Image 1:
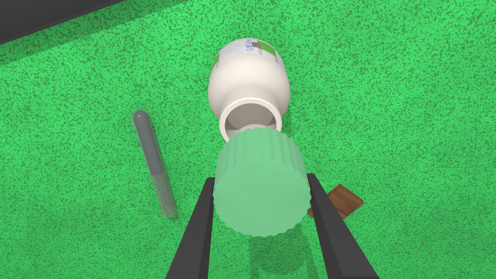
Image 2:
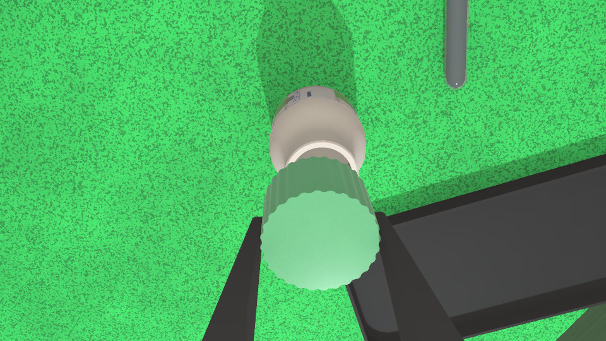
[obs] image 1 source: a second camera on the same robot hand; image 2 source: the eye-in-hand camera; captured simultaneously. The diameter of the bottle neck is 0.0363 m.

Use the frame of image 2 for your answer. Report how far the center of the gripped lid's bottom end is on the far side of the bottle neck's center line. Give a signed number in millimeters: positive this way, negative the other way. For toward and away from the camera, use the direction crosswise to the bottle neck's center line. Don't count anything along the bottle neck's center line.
-3.0

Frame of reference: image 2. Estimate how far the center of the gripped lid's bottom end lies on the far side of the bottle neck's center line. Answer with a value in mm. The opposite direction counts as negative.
-3.0

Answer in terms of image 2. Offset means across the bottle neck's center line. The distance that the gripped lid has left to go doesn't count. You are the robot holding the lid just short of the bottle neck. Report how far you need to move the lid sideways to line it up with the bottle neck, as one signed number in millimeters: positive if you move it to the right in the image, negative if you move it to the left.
+3.6 mm

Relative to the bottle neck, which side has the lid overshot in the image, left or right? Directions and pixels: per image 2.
Left

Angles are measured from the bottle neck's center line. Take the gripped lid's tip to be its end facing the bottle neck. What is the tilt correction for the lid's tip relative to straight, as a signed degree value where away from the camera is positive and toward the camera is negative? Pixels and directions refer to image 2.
+3°

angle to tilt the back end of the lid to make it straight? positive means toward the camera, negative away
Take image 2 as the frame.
+3°

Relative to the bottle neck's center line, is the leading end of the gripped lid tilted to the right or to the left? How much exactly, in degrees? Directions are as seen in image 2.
1° left
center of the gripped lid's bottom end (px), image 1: (260, 165)
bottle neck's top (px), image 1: (250, 126)
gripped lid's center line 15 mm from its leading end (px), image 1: (260, 182)
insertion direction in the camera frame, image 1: [-0.02, -0.53, 0.85]
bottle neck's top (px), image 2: (321, 176)
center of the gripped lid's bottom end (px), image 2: (316, 203)
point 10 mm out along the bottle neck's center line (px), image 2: (322, 185)
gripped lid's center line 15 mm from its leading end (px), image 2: (318, 223)
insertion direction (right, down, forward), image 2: [-0.02, -0.38, 0.93]
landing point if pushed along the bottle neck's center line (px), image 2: (313, 171)
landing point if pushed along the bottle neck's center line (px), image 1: (257, 130)

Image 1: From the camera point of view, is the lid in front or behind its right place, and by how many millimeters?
Behind, 2.8 mm
